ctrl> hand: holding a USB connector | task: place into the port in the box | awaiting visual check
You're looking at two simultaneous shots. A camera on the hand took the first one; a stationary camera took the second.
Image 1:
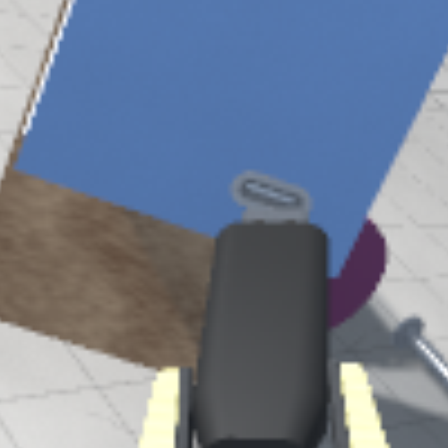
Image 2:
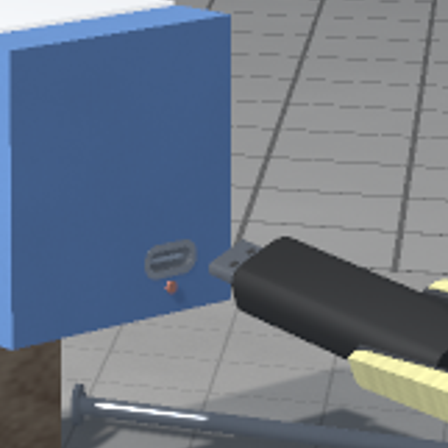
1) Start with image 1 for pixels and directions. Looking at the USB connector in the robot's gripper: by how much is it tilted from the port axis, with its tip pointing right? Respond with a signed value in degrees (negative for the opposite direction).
5
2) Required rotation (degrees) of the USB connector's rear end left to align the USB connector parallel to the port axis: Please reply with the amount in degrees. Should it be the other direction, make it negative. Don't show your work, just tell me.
-5
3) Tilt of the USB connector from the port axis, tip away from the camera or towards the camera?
towards
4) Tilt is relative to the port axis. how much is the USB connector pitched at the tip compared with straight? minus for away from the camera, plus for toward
+5°
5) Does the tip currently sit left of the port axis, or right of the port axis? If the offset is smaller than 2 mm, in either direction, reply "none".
none
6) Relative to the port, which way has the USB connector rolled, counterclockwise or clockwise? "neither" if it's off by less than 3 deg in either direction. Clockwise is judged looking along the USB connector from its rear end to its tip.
counterclockwise
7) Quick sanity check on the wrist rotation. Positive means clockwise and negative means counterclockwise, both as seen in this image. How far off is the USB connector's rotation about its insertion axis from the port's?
-24°
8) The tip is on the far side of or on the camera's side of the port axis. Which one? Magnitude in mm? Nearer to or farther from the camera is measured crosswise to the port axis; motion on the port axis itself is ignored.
3.4 mm to the camera's side
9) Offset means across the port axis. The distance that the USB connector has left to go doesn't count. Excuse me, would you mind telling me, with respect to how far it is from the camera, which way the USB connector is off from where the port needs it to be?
Too near the camera
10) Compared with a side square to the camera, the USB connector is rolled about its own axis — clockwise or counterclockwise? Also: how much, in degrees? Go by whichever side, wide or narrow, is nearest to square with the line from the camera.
5 deg counterclockwise
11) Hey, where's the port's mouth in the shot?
(271, 196)
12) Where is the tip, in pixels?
(275, 216)
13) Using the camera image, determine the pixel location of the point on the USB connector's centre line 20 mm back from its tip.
(267, 316)
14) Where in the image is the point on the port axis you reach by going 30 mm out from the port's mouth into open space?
(279, 318)
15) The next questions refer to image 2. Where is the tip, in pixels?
(227, 257)
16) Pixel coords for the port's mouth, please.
(170, 259)
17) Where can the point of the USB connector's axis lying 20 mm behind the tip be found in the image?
(333, 303)
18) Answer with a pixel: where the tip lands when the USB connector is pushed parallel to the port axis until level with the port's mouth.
(165, 240)
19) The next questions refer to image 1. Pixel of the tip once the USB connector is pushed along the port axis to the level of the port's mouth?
(272, 173)
